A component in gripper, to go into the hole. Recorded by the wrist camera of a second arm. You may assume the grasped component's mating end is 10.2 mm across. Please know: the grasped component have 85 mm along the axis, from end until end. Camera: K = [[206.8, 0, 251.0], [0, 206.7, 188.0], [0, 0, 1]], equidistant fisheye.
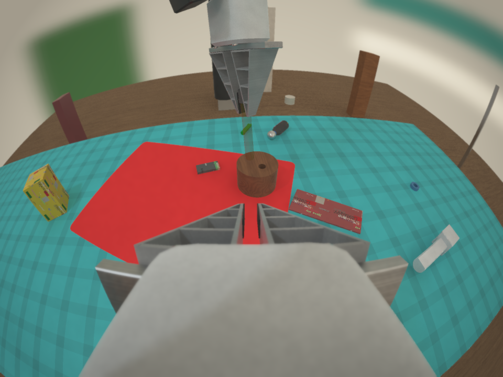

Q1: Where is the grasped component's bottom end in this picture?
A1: [250, 158]

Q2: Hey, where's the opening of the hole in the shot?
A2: [262, 166]

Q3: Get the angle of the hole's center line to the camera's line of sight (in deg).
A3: 51

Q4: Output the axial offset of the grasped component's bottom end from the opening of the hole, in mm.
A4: 28.4

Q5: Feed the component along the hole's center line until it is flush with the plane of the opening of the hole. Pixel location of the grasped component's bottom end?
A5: [249, 175]

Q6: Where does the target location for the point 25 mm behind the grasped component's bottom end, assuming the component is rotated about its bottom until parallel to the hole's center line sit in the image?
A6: [250, 141]

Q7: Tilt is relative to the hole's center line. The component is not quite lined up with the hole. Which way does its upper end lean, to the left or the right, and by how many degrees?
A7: To the left, 5°

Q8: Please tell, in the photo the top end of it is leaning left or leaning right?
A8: left

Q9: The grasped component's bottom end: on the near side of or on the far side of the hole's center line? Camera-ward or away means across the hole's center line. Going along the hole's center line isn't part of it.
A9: Near side

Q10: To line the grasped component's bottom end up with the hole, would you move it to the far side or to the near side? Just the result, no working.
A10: Far side

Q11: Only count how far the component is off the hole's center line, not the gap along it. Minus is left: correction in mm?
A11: 15.8 mm

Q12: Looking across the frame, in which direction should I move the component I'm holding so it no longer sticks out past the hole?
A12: To the right.

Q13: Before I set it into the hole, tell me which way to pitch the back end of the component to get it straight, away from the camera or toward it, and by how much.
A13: Toward the camera by 6°
